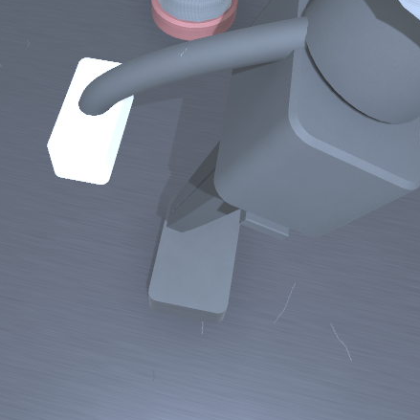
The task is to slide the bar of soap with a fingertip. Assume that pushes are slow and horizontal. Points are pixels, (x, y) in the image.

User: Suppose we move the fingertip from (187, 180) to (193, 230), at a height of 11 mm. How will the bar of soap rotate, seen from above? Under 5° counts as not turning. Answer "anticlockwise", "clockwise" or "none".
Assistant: none
